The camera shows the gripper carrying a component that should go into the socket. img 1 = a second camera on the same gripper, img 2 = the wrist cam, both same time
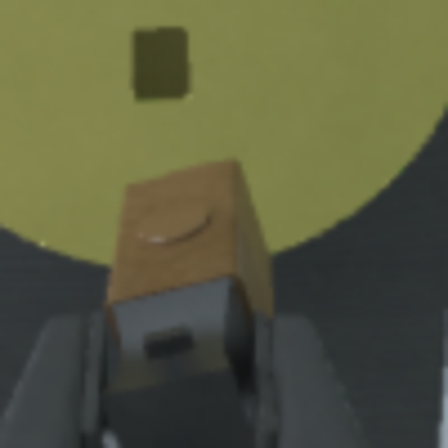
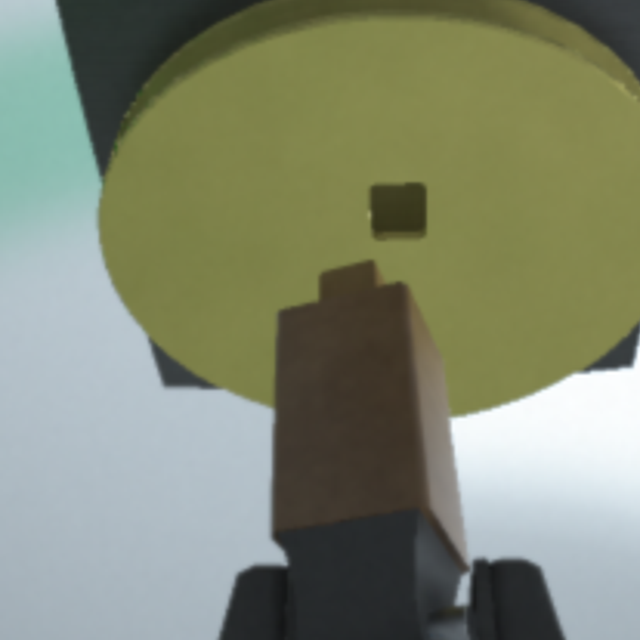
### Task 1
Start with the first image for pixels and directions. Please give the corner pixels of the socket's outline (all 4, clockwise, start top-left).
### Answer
(131, 28), (188, 27), (190, 102), (133, 103)
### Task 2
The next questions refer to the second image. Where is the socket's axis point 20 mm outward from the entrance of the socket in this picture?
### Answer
(403, 324)
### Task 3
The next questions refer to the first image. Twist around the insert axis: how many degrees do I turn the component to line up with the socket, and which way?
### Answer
15.4°, clockwise
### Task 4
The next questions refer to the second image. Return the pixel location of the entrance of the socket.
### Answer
(398, 212)
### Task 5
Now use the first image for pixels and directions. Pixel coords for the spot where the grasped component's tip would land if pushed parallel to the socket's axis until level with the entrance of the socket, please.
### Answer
(197, 128)
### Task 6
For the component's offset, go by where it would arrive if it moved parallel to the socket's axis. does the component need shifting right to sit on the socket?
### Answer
no
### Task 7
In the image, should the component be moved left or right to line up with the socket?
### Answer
Left
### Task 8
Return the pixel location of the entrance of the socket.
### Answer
(160, 65)
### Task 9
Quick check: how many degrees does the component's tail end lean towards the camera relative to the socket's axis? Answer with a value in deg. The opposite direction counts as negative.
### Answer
-1.4
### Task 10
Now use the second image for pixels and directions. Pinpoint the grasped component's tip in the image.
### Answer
(359, 291)
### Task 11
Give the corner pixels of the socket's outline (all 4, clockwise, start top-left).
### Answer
(368, 184), (426, 182), (427, 238), (371, 240)
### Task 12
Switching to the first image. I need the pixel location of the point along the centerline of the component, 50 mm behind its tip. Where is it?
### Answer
(187, 444)
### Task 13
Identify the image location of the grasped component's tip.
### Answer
(199, 199)
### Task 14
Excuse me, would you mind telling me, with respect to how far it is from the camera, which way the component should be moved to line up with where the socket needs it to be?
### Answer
Nearer the camera
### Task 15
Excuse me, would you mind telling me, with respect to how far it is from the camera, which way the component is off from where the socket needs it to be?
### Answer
Too far from the camera
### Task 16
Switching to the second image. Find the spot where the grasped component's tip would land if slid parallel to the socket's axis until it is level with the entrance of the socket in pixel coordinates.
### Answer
(359, 162)
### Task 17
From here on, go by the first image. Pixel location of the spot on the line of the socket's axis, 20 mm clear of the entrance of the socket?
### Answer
(158, 122)
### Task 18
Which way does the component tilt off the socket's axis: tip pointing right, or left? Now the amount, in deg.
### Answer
right, 2.0°
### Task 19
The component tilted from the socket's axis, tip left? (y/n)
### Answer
no
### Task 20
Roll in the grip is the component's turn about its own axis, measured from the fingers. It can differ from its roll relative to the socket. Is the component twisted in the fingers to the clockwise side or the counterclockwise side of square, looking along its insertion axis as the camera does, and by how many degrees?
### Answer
the counterclockwise side, 16.7 degrees
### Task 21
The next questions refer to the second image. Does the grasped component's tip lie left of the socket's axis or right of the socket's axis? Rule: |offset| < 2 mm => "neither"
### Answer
left
